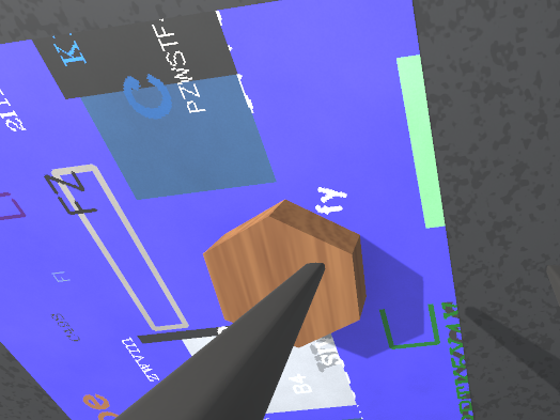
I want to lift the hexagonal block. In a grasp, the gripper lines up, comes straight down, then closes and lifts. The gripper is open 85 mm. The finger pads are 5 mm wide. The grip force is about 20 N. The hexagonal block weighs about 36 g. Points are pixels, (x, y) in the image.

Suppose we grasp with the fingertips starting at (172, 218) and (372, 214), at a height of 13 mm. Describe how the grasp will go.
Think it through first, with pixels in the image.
Way in: clear.
The fingers overlap it by 4 mm from their tips.
They meet a corner or a slope.
That's too steep for friction to hold.
Answer: It slips out as the fingers close.
